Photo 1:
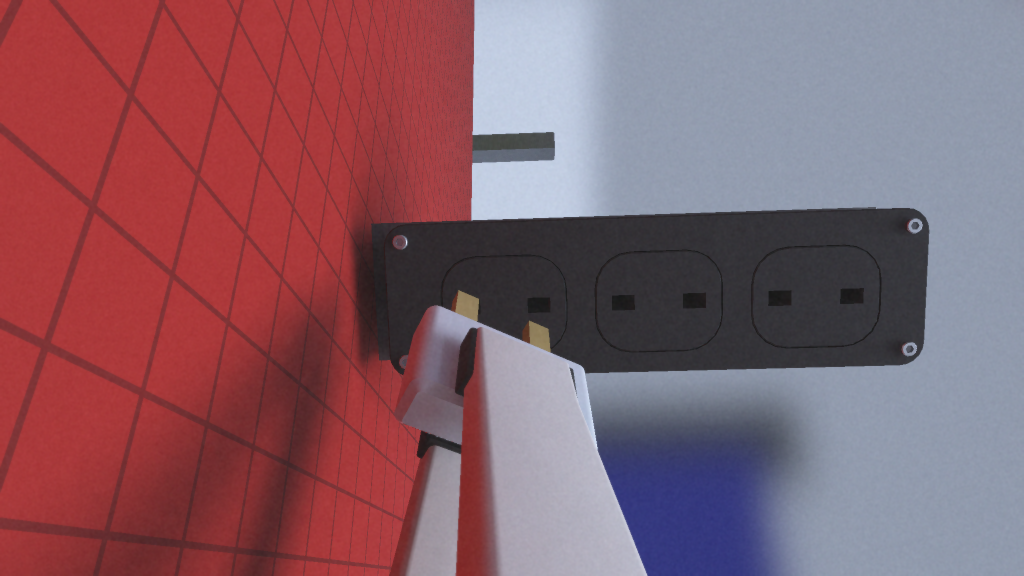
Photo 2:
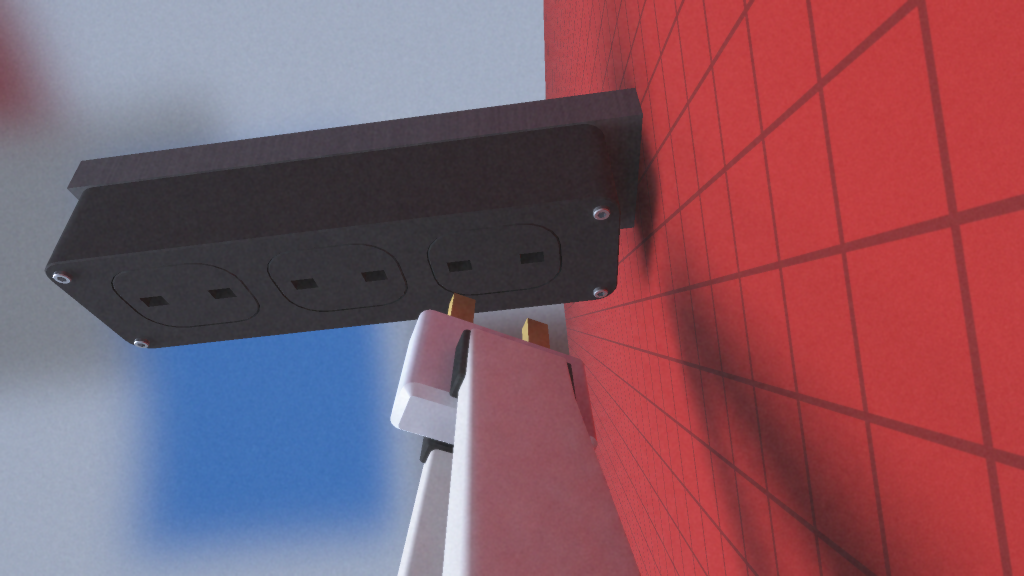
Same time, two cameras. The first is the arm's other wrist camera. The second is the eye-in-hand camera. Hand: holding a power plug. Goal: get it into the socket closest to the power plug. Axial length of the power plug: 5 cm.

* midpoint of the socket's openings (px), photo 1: (503, 306)
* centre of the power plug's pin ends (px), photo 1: (501, 314)
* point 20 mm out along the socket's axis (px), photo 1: (501, 315)
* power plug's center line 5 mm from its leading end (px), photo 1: (500, 324)
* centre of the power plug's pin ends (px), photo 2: (499, 313)
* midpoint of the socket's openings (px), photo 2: (495, 262)
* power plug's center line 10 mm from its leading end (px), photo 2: (498, 333)
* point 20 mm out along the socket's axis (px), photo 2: (498, 317)
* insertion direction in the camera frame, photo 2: [-0.05, -0.81, 0.58]
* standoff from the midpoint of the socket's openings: 18.5 mm
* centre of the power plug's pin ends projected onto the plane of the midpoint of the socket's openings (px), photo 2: (496, 262)
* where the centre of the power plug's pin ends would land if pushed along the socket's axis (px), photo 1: (503, 305)

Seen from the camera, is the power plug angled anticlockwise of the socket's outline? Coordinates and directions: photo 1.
No

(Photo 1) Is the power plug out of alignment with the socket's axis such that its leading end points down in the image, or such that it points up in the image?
up

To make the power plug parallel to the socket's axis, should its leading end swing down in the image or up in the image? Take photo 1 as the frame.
down

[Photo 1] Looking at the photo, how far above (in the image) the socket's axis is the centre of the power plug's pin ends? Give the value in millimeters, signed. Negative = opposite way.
0.2

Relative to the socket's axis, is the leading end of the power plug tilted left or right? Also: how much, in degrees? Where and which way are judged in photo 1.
left, 1 degree

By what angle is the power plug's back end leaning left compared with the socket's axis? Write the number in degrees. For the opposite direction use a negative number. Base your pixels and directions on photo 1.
-1

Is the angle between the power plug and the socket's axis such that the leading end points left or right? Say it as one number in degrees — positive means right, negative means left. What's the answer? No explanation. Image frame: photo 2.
3

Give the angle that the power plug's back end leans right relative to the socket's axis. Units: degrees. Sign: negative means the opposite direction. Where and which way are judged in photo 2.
-3
